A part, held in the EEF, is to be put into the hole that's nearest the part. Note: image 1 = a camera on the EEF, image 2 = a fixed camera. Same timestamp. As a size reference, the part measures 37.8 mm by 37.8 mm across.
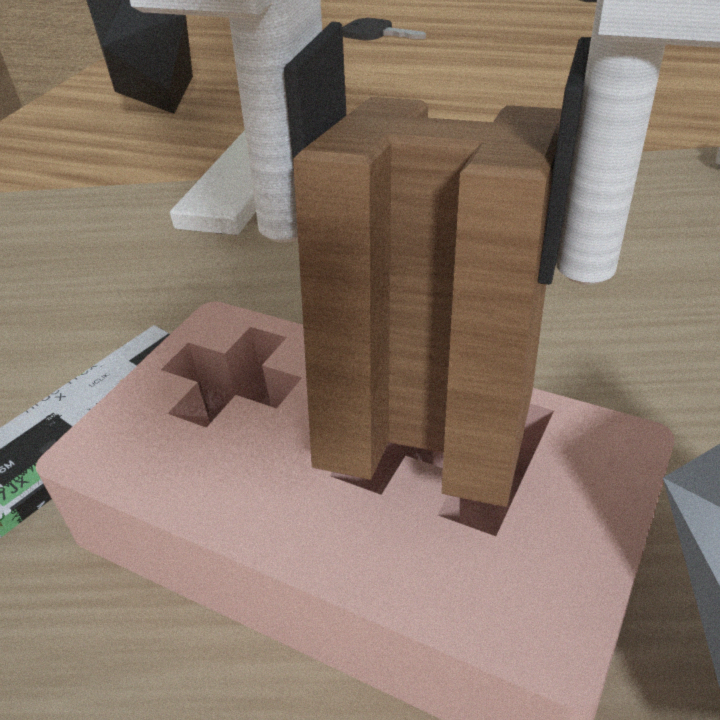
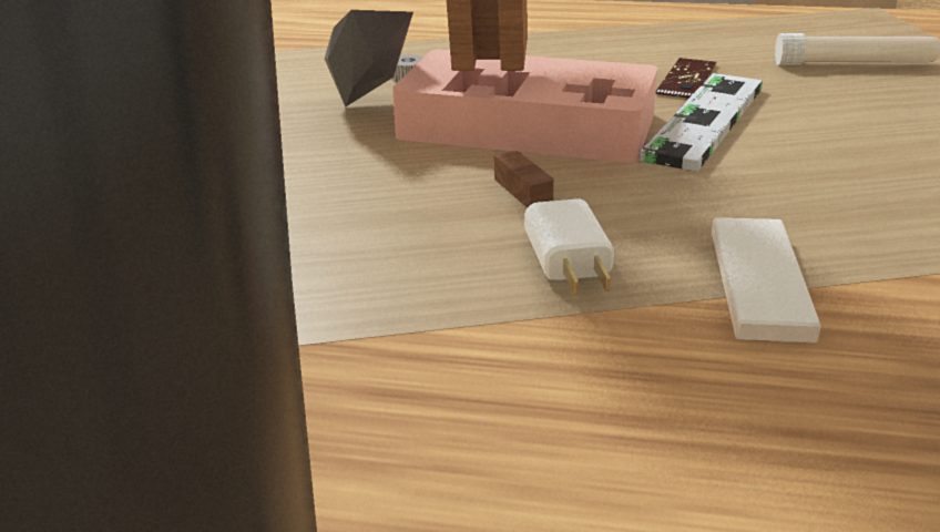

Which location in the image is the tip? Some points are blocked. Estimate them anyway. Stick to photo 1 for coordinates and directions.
(428, 432)
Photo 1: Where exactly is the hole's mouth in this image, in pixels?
(444, 442)
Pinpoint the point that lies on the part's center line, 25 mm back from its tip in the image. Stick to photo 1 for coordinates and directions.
(433, 327)
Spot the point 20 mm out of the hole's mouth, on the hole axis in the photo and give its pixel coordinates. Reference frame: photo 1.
(443, 377)
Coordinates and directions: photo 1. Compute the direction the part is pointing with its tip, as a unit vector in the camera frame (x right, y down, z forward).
[0.01, 0.85, 0.53]
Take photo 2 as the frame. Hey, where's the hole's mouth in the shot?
(486, 81)
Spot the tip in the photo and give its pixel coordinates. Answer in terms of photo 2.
(490, 54)
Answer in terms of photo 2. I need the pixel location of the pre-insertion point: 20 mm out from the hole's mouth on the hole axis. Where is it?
(486, 44)
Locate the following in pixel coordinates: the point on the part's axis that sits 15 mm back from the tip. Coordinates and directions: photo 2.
(489, 28)
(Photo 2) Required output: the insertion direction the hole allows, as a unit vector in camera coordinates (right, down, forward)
[0.02, 0.86, 0.50]
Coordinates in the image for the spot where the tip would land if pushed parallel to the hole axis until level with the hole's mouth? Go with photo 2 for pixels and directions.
(490, 75)
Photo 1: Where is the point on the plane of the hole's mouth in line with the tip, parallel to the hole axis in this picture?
(430, 469)
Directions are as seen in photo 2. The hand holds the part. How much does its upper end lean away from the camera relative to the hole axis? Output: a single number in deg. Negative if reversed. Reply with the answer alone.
-10
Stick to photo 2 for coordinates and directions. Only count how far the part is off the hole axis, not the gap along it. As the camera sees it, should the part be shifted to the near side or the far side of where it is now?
the near side
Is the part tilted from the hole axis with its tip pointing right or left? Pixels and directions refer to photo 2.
Right
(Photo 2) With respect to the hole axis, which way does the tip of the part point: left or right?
Right
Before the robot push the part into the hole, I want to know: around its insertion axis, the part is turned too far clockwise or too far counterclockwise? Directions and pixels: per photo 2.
Too far counterclockwise
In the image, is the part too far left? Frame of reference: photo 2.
No
